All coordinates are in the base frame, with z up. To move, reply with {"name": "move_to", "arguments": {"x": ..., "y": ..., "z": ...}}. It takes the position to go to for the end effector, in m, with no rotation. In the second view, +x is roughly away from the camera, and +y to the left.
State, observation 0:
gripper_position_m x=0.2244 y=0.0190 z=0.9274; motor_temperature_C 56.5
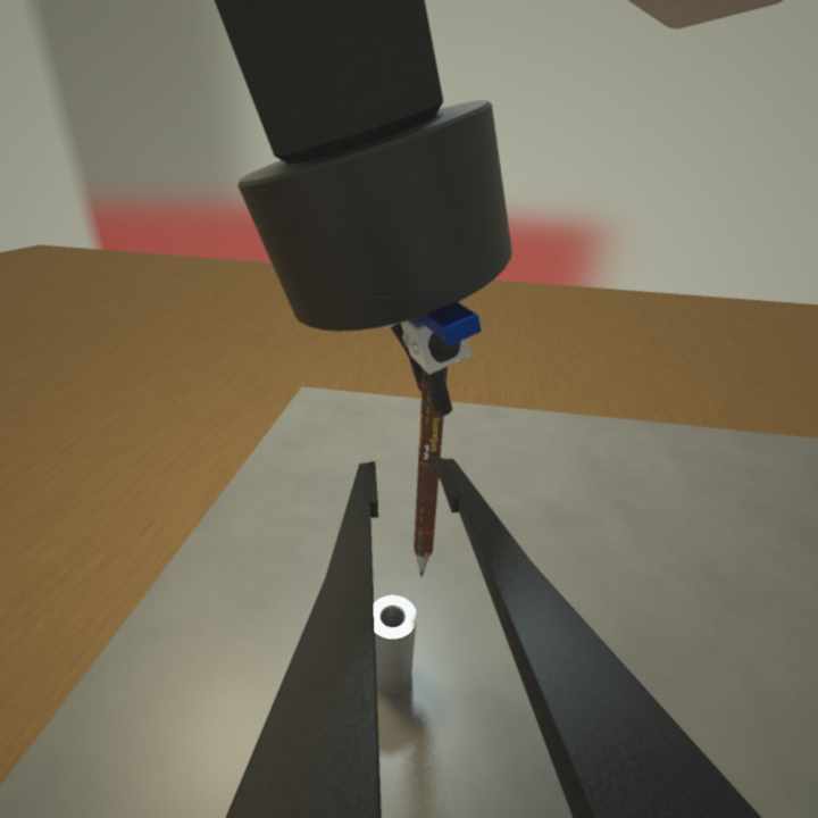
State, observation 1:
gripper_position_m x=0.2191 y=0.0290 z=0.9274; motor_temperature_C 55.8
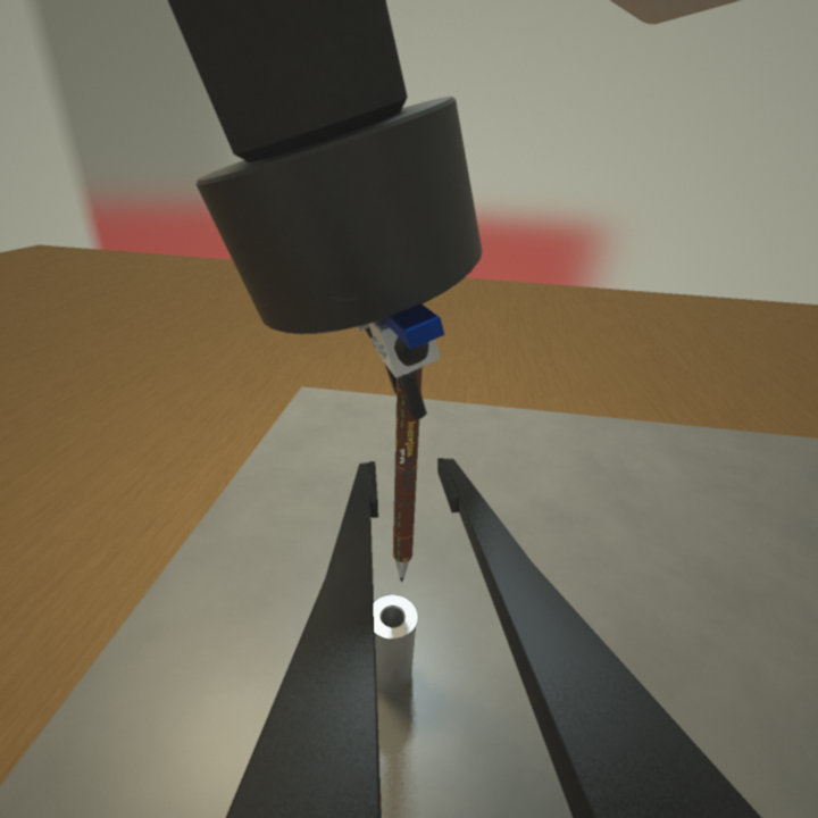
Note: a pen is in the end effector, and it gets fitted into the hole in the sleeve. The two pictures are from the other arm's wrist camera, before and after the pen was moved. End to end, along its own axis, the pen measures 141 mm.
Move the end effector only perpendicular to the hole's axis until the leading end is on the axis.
{"name": "move_to", "arguments": {"x": 0.2065, "y": 0.0315, "z": 0.9274}}
